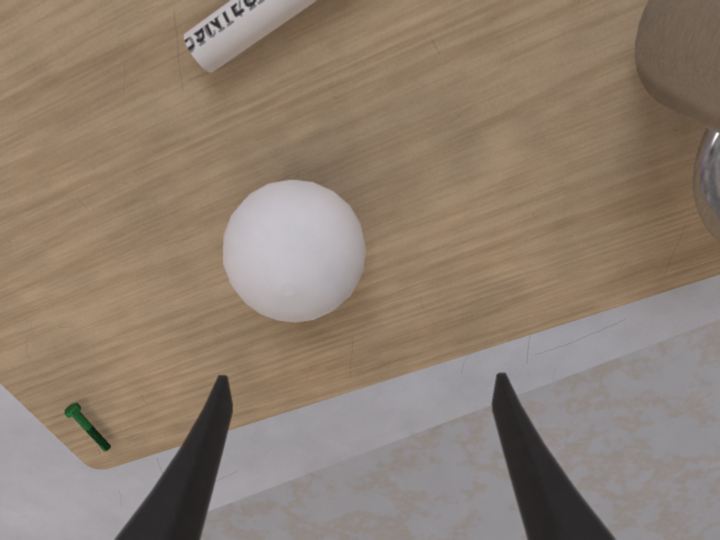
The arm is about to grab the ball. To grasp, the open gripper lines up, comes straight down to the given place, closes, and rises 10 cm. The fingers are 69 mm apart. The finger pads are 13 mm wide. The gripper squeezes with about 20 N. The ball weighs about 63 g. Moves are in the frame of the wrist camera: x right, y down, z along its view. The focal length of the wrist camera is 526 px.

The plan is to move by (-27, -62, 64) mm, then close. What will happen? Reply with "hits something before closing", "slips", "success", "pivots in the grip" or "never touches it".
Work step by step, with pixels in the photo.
Open fingertips: (201, 191) and (381, 190)
Their height above the table: 33 mm
Way in: clear.
The fingers overlap it by 16 mm from their tips.
They meet a corner or a slope.
That's too steep for friction to hold.
Answer: slips
